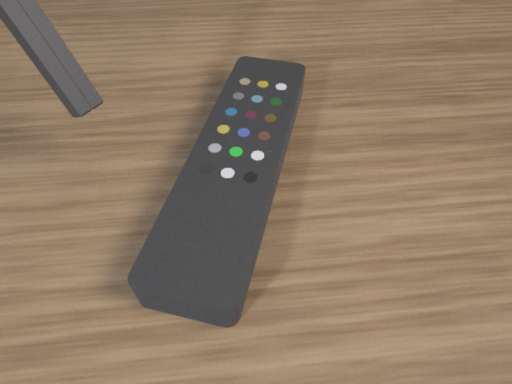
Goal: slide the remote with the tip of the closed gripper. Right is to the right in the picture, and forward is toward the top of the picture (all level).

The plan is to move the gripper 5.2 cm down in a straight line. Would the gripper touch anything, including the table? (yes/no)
yes
